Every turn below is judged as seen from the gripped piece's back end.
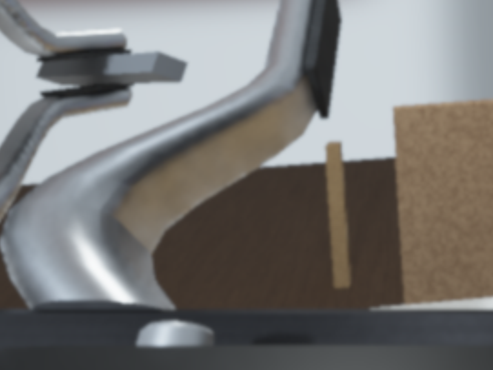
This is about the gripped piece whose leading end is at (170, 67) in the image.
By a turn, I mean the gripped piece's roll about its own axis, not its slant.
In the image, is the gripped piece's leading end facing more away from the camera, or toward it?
Toward
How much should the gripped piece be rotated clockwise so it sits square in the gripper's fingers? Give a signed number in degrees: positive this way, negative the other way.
25
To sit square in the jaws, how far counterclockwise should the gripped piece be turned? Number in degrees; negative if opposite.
-25
